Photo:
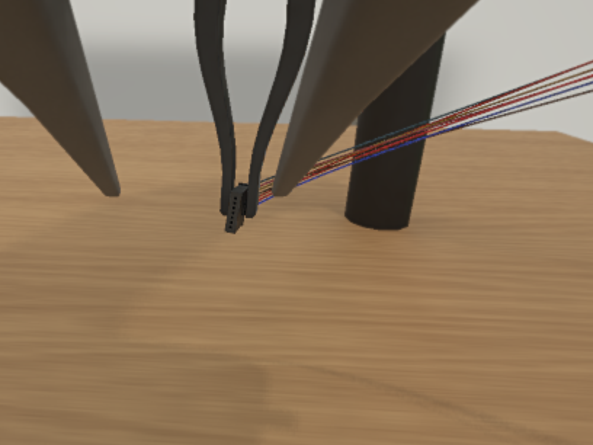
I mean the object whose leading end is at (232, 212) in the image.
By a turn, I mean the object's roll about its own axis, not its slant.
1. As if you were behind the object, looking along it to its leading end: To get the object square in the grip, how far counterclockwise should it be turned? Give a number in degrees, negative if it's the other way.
-5.4
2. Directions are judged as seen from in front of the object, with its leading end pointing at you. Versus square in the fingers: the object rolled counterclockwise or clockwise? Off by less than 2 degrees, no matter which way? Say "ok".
clockwise
